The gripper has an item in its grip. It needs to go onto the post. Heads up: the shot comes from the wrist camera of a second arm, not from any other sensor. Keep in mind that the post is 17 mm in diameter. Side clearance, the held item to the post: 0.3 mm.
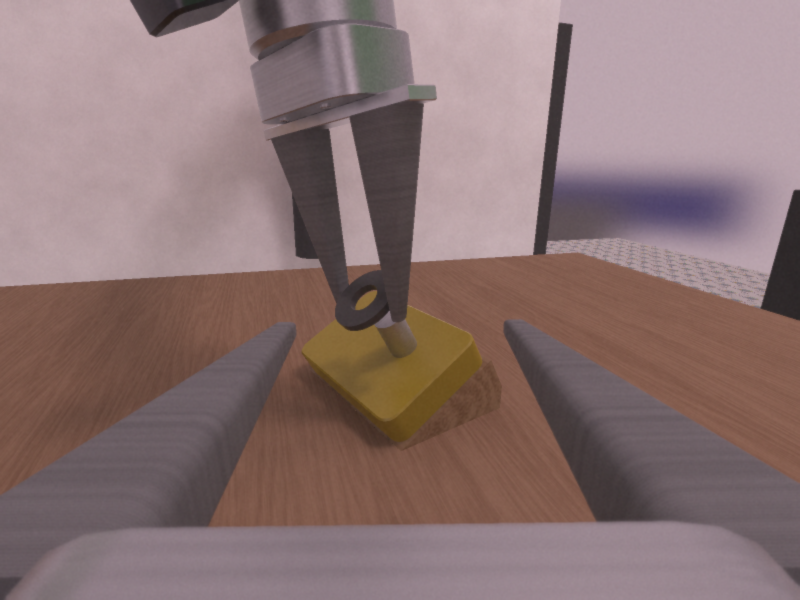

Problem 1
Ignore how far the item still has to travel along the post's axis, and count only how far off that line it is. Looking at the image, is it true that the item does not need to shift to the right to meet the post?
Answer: No
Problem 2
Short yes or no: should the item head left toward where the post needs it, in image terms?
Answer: No
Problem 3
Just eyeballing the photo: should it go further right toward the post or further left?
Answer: It should go further right.
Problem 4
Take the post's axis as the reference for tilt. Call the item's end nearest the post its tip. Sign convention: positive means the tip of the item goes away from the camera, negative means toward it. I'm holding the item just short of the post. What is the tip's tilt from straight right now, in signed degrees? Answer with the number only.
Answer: 5
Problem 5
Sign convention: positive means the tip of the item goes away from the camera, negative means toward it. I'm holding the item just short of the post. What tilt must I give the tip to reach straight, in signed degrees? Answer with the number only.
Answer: -5
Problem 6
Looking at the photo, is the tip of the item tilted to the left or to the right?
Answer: To the right.
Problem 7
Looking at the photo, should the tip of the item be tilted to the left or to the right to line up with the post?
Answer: To the left.
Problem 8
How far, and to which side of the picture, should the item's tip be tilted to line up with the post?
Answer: 10° to the left
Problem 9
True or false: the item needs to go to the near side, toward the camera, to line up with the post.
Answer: False
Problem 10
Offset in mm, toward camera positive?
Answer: 1.9 mm
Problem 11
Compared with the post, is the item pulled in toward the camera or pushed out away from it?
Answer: Pulled in
